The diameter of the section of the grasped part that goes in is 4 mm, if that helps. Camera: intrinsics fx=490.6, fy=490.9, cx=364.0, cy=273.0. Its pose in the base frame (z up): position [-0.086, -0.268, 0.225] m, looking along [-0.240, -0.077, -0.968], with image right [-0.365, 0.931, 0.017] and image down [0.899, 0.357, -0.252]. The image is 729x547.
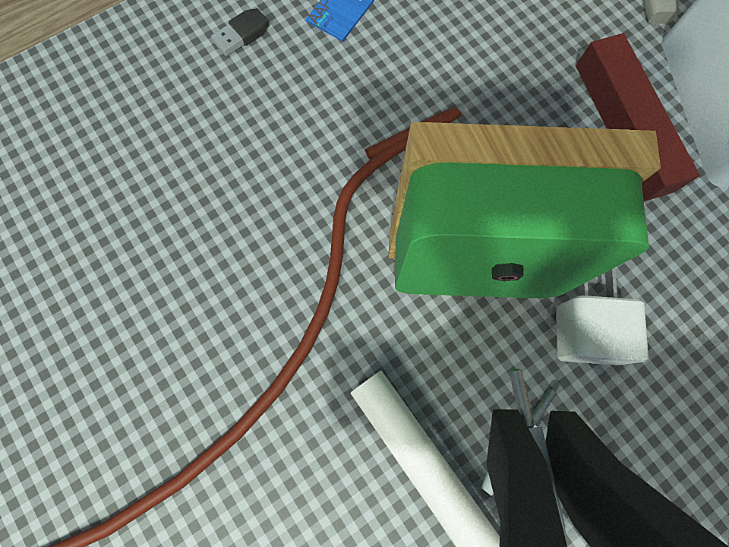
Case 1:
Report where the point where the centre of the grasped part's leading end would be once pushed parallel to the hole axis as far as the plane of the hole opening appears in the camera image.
(510, 279)
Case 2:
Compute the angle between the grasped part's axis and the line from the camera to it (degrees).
85°
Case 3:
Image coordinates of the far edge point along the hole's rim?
(507, 279)
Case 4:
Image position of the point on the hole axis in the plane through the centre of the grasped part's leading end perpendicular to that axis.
(511, 369)
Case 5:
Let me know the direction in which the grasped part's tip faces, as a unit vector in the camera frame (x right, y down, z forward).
[-0.13, -0.94, 0.32]
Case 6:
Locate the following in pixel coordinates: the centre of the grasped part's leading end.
(515, 369)
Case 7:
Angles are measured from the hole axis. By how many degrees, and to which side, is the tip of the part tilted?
10° to the left
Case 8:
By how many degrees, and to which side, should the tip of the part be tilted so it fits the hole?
10° to the right
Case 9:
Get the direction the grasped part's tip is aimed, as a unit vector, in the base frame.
[-0.87, -0.48, -0.08]
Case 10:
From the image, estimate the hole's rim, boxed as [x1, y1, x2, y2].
[501, 276, 514, 279]
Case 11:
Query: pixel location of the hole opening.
(507, 278)
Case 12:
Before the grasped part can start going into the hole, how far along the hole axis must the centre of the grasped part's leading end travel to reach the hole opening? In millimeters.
29.6 mm
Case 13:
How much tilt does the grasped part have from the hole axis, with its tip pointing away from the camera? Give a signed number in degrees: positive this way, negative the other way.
1
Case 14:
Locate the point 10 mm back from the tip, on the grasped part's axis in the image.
(522, 401)
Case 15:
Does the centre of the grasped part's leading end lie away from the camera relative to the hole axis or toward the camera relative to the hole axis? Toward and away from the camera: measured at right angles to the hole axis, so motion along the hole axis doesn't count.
away
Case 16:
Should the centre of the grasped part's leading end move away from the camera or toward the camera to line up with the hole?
toward
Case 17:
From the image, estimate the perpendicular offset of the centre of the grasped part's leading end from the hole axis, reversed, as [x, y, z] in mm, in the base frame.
[0.5, -1.5, 1.7]
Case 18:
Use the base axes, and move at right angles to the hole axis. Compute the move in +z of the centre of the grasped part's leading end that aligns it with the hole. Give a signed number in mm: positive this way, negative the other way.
1.7
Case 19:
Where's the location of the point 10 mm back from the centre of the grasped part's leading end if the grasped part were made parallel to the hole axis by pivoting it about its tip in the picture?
(516, 401)
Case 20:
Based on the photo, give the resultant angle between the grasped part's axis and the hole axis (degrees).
10°
